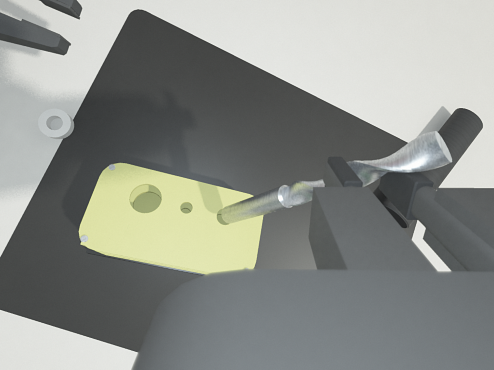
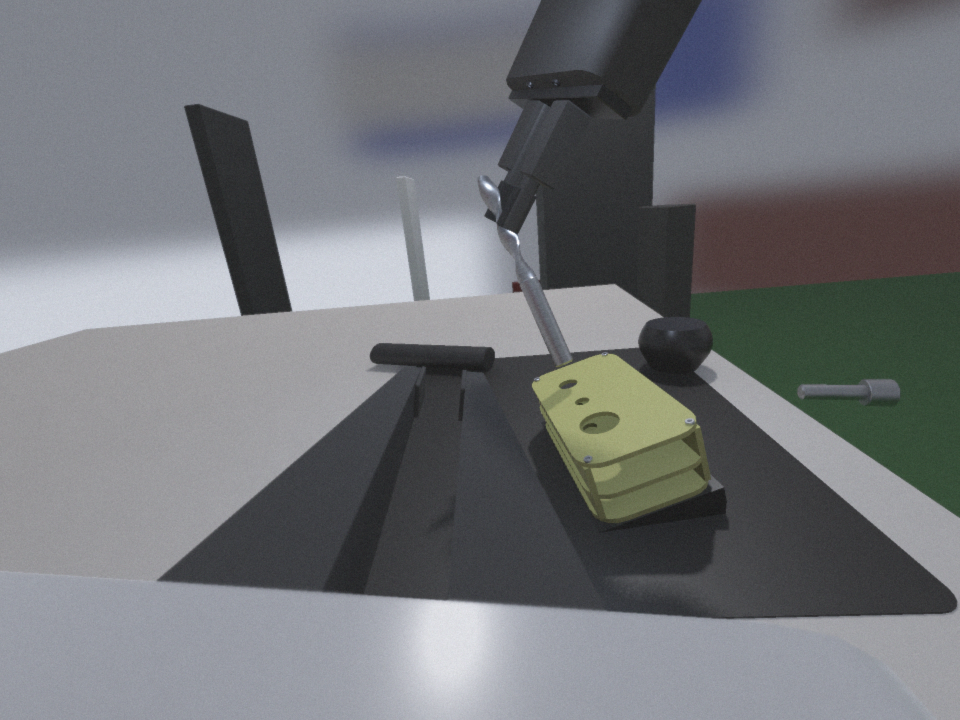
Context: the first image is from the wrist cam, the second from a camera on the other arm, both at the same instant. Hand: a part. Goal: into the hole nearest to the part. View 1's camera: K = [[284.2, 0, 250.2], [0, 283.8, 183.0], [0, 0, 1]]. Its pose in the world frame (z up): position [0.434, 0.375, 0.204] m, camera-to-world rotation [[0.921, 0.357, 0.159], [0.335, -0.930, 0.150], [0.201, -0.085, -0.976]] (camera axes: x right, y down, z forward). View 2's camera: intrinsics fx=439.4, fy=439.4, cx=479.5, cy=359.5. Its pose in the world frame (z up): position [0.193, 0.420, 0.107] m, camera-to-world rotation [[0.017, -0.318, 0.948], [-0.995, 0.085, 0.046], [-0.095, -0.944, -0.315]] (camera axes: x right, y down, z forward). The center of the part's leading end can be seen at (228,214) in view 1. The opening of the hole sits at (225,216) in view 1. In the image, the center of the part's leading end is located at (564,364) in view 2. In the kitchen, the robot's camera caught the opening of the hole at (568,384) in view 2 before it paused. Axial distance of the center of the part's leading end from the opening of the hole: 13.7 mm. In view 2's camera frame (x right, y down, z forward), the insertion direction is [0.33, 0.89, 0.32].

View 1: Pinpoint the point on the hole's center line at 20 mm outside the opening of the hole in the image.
(230,210)

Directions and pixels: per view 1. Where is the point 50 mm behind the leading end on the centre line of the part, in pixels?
(276,199)

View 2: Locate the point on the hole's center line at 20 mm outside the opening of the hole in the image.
(559,356)

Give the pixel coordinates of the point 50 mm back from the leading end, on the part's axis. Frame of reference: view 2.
(533,292)

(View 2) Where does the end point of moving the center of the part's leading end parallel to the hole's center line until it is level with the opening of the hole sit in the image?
(570,382)

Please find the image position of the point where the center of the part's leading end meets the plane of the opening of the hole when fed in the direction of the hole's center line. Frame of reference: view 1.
(224,219)

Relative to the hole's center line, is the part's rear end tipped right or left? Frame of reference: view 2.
Left

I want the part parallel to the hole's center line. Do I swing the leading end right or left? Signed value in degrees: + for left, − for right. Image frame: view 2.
6

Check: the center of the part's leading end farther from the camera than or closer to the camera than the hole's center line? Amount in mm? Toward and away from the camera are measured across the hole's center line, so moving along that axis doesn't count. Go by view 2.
Farther, 0.6 mm

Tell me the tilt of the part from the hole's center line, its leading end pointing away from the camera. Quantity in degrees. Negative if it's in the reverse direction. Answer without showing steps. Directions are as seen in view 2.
-21

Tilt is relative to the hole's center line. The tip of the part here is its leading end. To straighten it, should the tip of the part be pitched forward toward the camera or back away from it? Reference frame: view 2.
The tip should be pitched back away from the camera.

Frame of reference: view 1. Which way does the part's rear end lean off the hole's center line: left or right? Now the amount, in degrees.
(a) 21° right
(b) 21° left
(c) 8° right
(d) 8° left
a

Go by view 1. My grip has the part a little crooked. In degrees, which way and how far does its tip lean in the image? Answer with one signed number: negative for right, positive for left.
21°
